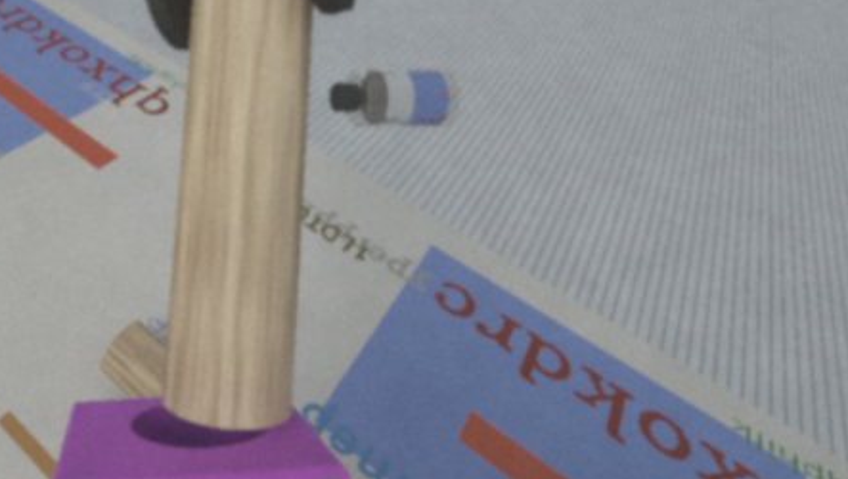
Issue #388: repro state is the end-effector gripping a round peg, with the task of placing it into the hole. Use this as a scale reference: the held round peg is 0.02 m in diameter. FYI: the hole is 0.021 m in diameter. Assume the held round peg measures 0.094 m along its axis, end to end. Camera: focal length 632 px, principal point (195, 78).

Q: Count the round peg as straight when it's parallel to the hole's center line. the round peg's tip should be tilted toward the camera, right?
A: yes

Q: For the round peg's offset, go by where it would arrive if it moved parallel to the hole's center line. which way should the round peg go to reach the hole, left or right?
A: left

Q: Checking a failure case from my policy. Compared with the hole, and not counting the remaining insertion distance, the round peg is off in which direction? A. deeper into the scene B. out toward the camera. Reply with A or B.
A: A

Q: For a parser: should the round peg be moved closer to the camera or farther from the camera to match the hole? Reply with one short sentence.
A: It should be moved closer to the camera.

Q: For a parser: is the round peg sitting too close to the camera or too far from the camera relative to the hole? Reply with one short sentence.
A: It is too far from the camera.

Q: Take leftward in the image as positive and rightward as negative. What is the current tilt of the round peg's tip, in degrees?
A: 6°

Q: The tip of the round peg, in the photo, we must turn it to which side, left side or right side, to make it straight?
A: right
